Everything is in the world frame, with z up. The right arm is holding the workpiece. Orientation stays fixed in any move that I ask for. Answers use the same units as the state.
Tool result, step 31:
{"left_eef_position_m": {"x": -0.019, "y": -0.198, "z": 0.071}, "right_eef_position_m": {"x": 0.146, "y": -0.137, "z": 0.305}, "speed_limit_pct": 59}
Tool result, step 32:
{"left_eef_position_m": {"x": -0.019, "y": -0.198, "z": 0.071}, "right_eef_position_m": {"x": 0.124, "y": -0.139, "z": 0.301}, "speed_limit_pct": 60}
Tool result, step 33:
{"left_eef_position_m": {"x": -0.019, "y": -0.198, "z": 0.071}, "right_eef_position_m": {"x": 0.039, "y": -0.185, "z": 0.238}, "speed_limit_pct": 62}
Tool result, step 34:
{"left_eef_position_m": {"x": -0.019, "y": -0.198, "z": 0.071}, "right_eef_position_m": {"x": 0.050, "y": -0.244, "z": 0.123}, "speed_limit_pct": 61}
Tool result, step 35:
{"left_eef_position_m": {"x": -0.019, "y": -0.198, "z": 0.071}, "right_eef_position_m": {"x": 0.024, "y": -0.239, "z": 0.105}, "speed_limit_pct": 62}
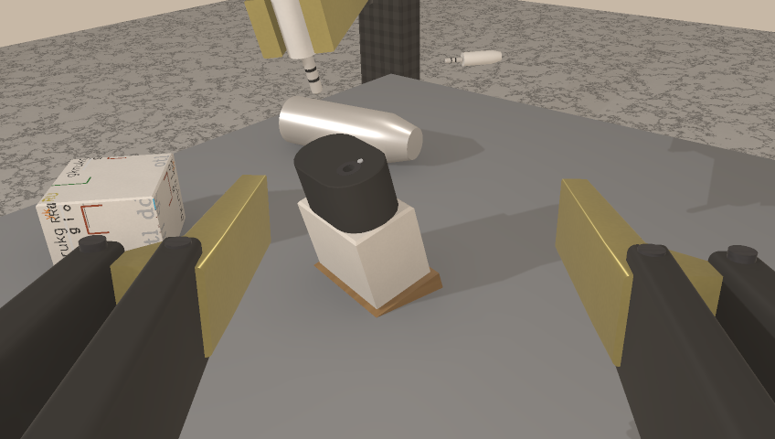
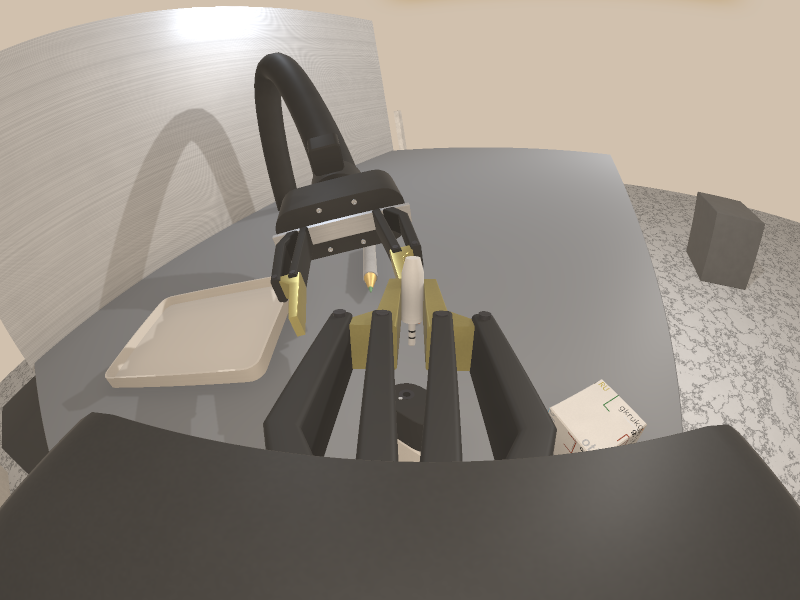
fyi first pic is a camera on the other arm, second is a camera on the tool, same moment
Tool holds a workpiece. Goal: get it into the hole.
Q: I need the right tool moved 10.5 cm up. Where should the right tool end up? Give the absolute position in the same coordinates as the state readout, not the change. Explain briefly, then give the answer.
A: Now at {"x": 0.024, "y": -0.239, "z": 0.105}
Move by {"x": 0.000, "y": 0.000, "z": 0.105}
x: 0.024 + 0.000 = 0.024
y: -0.239 + 0.000 = -0.239
z: 0.105 + 0.105 = 0.210
Answer: {"x": 0.024, "y": -0.239, "z": 0.210}
